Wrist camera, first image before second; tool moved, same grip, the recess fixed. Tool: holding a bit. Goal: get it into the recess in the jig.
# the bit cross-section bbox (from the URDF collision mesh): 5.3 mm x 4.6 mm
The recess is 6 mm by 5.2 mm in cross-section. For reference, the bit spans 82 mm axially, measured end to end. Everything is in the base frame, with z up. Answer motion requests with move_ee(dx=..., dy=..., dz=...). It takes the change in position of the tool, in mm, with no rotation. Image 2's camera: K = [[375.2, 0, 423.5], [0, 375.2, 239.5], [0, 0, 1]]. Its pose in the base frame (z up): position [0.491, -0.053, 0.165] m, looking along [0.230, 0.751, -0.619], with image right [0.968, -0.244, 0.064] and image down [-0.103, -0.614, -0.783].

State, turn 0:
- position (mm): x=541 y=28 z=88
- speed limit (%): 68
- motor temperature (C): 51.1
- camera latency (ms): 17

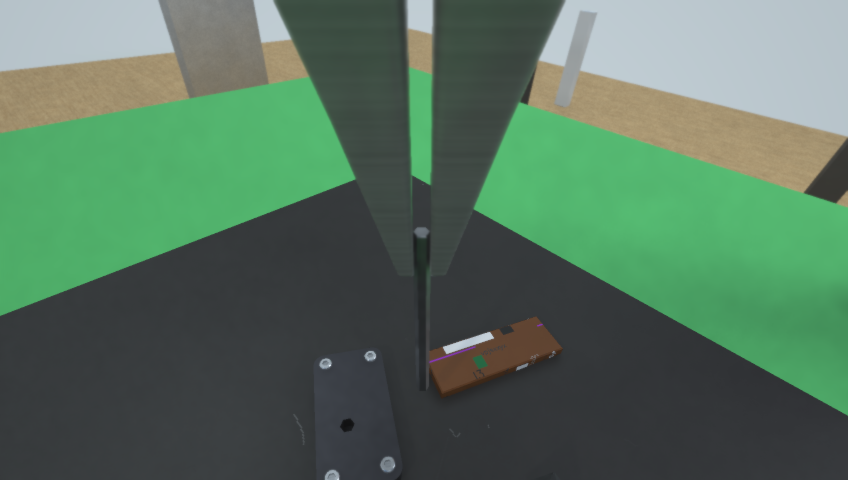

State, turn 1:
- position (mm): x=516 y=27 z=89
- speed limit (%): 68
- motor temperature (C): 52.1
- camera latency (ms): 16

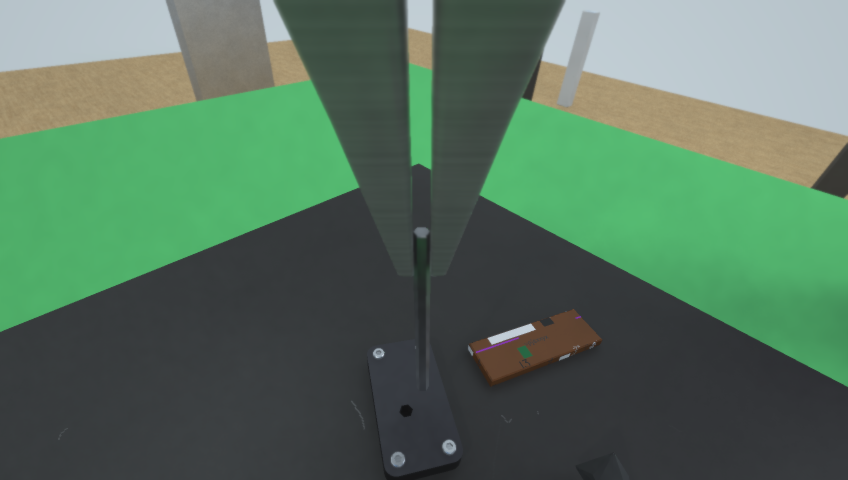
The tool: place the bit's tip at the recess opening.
move_ee(dx=-7, dy=-3, dz=-12)

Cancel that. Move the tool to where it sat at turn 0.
move_ee(dx=25, dy=1, dz=-1)
